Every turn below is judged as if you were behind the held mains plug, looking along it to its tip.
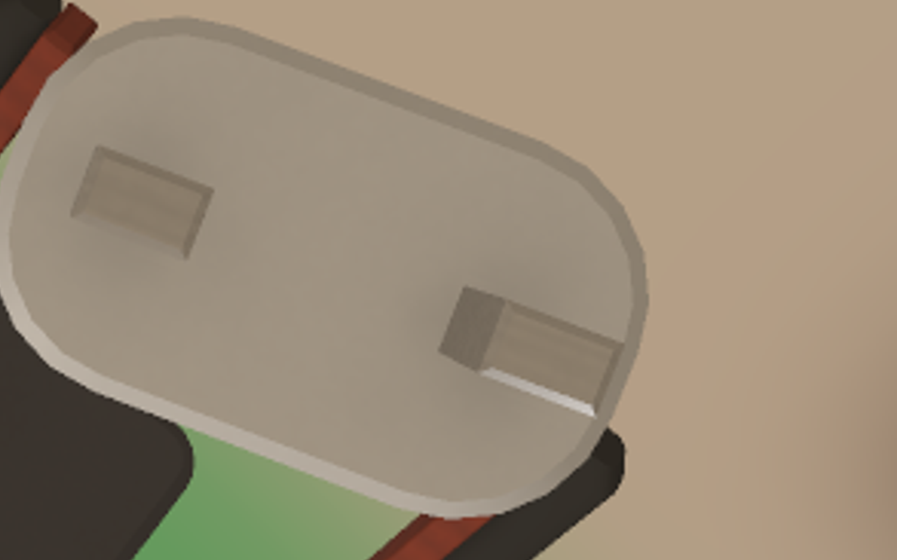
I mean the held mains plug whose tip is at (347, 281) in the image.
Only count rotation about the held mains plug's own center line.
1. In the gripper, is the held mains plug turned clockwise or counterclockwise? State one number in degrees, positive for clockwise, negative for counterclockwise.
18
